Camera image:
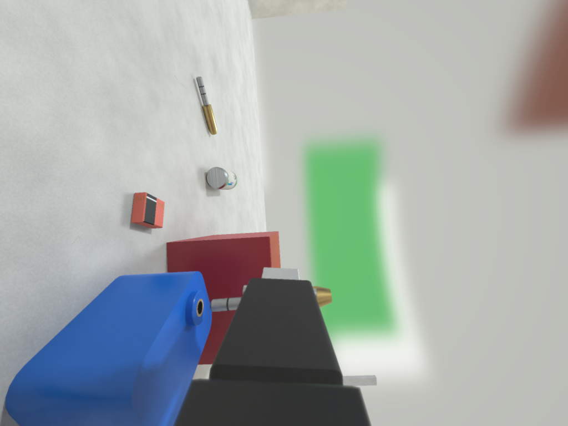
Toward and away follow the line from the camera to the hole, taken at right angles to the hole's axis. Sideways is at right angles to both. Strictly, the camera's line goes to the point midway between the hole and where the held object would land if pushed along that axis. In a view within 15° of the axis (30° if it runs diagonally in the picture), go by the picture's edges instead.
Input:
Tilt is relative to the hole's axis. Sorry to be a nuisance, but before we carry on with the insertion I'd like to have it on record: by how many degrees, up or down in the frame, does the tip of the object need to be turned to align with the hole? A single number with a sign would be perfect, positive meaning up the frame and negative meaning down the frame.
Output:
+2°

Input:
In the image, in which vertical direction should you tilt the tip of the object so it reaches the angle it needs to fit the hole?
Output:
Up
